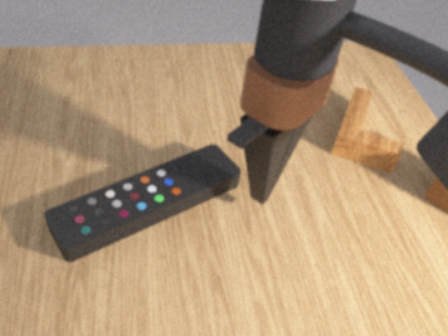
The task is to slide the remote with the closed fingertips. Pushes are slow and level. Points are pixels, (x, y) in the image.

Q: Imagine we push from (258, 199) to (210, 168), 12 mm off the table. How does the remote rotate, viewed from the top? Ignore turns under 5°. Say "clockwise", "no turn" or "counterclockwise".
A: counterclockwise
